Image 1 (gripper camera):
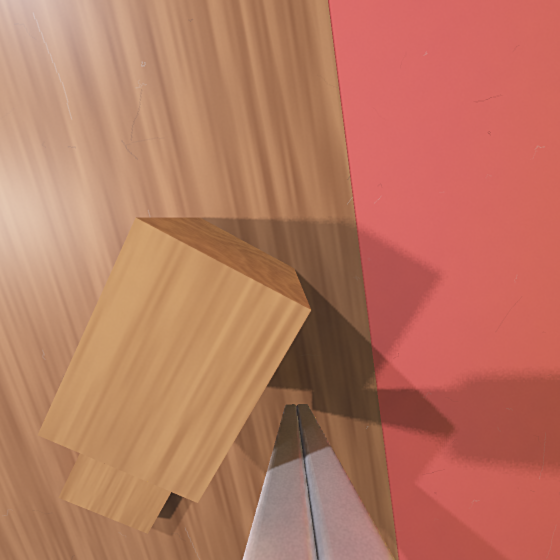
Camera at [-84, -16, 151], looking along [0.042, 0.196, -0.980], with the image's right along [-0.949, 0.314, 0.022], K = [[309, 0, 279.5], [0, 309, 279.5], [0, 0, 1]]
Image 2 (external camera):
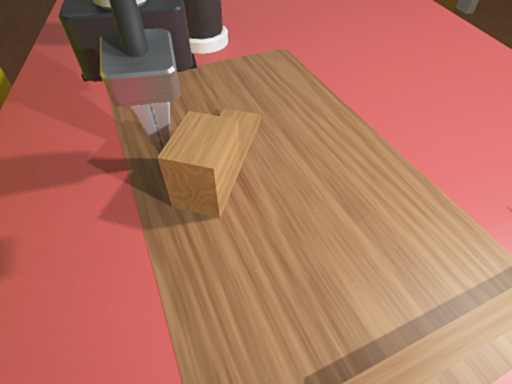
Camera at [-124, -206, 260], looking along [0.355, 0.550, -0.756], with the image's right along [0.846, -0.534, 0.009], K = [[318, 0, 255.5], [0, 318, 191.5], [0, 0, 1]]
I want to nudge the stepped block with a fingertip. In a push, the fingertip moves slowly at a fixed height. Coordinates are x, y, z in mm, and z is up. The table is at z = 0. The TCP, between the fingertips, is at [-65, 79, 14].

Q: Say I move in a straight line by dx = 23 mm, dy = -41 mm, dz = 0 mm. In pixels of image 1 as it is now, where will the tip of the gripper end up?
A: [223, 355]

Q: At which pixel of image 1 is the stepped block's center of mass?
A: [187, 352]

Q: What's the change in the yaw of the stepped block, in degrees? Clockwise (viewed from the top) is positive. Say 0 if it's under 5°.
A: 0
